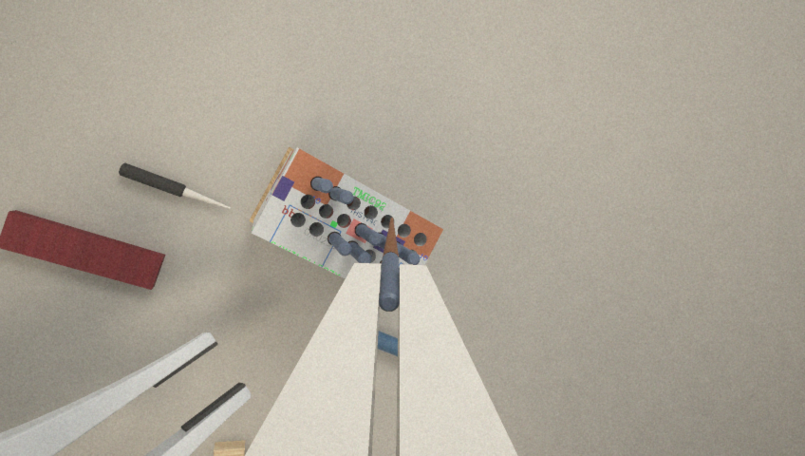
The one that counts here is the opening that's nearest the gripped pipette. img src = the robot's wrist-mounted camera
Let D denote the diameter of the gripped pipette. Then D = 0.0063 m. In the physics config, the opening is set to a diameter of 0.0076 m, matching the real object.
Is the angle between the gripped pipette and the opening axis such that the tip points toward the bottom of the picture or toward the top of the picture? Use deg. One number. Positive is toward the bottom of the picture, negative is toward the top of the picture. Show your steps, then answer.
Tip at (391, 218)
50 mm back along its center line: (390, 257)
If it were straight, that would be at (424, 232)
The difference has a component of 24.7 px toward the bottom of the picture
At about 2.64 px/mm, that's 24.7 / 2.64 = 9.4 mm
Its rear end leans asin(9.4 / 50) = 11° that way, so its tip points toward the top of the picture
Answer: -11
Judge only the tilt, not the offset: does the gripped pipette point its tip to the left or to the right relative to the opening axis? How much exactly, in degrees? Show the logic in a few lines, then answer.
Tip at (391, 218)
50 mm back along its center line: (390, 257)
If it were straight, that would be at (424, 232)
The difference has a component of 32.2 px to the left
At about 2.56 px/mm, that's 32.2 / 2.56 = 12.6 mm
Its rear end leans asin(12.6 / 50) = 15° that way, so its tip points to the right
Answer: Right, 15°
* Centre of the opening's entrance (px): (370, 212)
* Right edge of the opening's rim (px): (377, 212)
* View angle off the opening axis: 13°
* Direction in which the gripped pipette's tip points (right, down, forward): [-0.01, -0.31, 0.95]
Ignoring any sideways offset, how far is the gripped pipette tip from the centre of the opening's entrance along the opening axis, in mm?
Hard to tell when looking along the axis: probably 29 to 57 mm. A side view would settle it.
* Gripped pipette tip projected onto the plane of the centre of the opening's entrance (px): (375, 212)
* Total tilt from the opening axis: 18°
